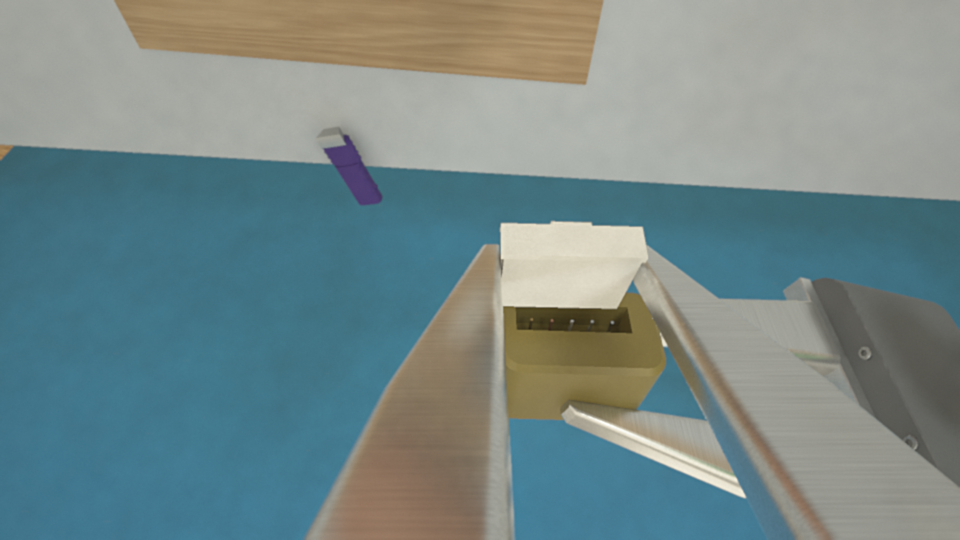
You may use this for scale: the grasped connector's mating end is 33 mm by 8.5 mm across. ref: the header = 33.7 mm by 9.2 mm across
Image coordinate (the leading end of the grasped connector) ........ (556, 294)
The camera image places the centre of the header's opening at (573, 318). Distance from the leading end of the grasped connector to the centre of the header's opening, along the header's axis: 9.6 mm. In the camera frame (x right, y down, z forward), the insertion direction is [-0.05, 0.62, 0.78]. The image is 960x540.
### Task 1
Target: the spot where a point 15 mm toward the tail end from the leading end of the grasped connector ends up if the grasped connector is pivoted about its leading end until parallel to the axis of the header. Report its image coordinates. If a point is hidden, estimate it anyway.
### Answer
(565, 260)
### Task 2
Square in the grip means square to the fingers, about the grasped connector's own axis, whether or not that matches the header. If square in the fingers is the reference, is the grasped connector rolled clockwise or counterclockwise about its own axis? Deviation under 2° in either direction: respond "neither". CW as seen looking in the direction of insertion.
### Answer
neither
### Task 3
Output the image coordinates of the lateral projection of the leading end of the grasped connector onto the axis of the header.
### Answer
(579, 299)
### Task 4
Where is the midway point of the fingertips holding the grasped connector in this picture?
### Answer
(562, 255)
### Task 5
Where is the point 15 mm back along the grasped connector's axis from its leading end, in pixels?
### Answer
(565, 265)
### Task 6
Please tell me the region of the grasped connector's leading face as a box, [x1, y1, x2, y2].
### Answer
[497, 279, 616, 309]
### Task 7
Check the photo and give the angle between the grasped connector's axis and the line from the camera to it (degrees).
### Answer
30.8
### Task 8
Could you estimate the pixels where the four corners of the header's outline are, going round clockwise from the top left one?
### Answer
(515, 303), (627, 307), (632, 333), (516, 329)
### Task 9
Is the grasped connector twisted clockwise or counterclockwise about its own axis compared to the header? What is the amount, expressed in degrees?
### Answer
0.4° counterclockwise
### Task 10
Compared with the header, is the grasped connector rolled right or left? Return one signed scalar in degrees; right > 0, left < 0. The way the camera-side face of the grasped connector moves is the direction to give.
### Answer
+0.4
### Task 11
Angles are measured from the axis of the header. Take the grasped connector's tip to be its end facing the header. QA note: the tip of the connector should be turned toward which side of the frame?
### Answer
Right
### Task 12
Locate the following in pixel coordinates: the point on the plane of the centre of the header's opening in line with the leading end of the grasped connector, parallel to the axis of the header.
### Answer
(551, 313)
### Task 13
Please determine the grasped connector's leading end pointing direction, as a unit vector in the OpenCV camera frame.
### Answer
[-0.03, 0.53, 0.85]
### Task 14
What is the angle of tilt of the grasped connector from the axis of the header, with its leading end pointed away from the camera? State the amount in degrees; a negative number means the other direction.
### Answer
+6.5
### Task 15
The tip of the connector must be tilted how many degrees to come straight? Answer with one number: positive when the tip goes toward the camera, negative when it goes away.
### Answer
+6.5°
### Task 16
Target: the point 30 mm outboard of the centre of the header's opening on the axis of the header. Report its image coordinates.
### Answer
(595, 252)
